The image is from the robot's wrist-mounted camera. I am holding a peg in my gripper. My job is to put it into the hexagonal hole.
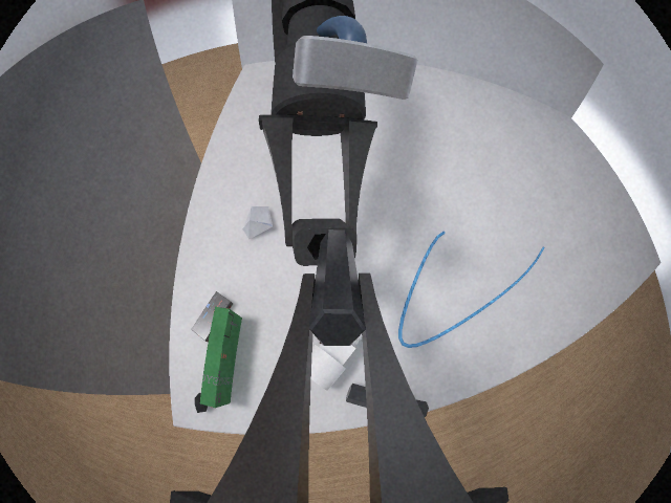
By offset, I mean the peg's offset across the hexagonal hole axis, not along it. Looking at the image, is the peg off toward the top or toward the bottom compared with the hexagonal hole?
It's off toward the top of the image.
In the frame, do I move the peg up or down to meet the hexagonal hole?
down
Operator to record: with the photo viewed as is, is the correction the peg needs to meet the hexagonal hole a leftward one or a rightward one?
Leftward
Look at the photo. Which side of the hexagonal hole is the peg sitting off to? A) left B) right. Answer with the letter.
B
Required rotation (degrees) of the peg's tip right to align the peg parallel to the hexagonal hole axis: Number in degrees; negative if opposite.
-13
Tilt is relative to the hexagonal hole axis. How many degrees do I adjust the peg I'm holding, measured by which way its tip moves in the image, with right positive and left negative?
-13°
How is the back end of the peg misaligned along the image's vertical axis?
Tilted down
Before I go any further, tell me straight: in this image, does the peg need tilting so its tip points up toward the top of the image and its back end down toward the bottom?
No
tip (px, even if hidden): [336, 242]
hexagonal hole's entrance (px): [322, 246]
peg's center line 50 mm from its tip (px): [336, 279]
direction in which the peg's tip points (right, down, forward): [0.00, -0.41, 0.91]
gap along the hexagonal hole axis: 5.3 mm
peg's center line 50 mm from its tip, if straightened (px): [359, 271]
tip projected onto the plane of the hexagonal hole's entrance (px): [334, 240]
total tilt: 14 degrees
